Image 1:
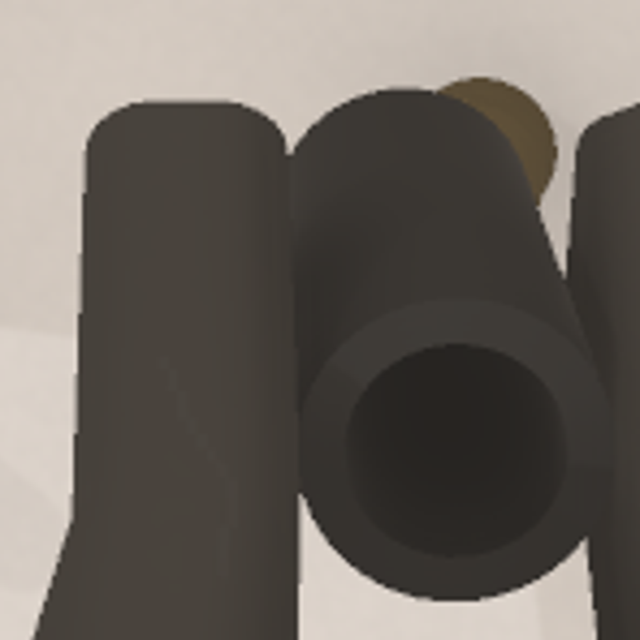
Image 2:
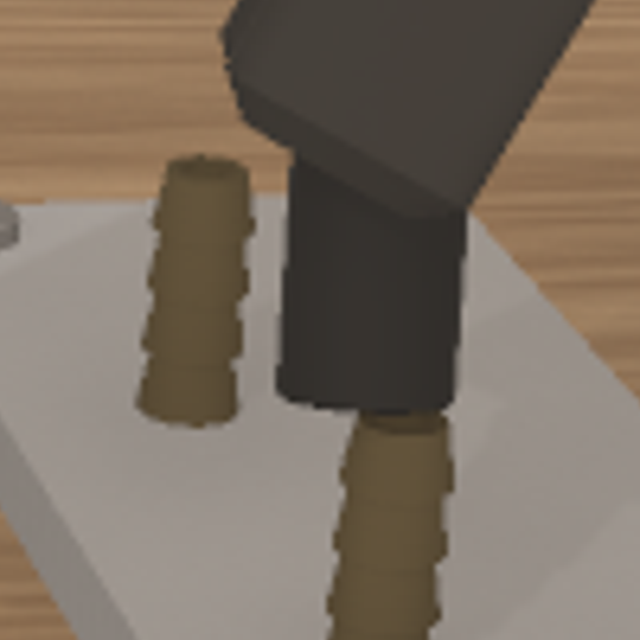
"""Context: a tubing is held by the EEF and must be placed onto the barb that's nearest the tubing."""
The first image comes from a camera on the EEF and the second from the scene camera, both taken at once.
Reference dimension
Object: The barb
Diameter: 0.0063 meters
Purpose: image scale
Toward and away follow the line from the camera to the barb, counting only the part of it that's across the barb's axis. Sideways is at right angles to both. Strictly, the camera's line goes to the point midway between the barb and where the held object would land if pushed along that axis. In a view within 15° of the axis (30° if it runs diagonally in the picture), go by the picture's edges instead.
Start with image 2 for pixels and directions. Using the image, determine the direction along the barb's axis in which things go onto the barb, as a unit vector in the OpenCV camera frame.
[-0.04, 0.90, 0.43]

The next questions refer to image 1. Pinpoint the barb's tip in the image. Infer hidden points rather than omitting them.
(423, 257)

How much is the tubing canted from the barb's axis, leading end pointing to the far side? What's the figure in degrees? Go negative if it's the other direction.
7

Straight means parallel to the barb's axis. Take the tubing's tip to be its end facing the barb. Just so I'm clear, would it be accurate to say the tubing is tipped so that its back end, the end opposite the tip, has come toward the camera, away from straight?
Yes

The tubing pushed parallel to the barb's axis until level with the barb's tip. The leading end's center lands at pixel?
(407, 201)

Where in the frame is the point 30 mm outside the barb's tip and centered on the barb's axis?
(262, 554)

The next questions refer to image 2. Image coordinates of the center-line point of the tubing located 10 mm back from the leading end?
(377, 214)

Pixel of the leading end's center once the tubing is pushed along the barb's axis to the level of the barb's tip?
(362, 419)

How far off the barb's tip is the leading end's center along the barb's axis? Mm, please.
1.2 mm

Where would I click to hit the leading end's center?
(364, 399)

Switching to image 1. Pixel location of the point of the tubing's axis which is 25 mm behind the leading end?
(451, 430)

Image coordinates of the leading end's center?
(402, 209)

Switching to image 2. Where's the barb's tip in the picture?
(403, 418)

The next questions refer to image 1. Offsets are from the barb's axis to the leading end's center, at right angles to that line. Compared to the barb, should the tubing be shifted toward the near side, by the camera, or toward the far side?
Toward the far side, 1.7 mm.

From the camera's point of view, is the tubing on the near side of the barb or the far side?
The near side.

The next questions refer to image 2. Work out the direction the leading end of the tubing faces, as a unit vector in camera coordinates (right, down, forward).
[-0.04, 0.98, 0.22]

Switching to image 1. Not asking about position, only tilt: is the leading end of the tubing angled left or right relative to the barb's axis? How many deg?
Left, 11°

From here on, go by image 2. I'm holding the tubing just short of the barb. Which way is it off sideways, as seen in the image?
Left.
